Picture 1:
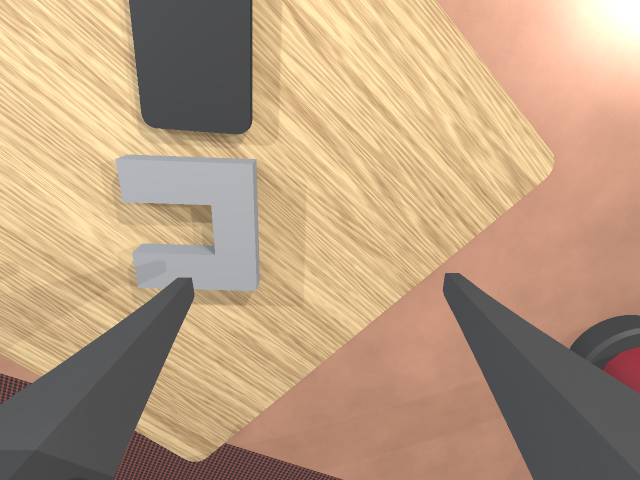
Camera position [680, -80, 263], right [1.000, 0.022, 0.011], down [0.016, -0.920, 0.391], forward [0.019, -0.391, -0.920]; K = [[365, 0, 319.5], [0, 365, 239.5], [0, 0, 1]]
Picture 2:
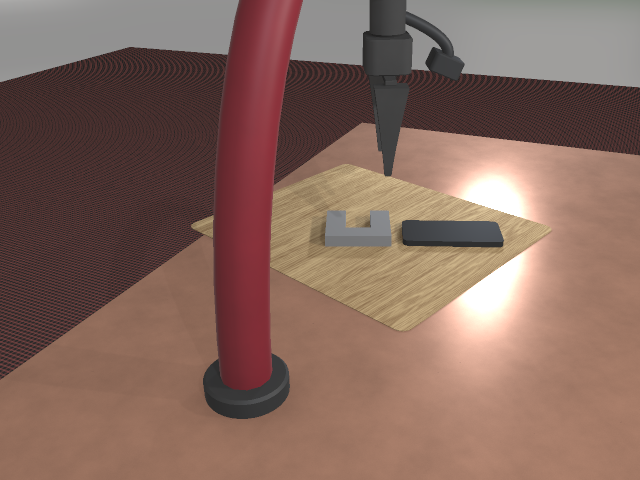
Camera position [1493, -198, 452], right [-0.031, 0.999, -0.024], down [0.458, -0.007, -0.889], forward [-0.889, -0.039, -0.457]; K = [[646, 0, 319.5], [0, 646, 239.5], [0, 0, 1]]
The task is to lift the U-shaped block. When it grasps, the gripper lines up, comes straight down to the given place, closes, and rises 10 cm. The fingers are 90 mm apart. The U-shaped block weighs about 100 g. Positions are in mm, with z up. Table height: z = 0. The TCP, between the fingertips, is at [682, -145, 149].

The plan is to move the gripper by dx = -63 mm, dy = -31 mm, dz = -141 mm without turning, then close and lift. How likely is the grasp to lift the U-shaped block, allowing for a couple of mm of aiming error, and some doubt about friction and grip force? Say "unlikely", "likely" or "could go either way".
likely

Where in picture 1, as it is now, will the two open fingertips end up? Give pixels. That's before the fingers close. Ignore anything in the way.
[170, 224] and [291, 222]

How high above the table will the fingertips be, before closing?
8 mm

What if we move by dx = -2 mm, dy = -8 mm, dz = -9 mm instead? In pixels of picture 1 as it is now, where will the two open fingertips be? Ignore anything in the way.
[196, 291] and [426, 288]

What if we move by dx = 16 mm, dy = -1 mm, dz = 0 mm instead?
[238, 289] and [487, 284]

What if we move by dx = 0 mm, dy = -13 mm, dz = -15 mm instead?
[208, 294] and [427, 290]

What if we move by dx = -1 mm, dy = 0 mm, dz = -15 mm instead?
[202, 267] and [429, 263]
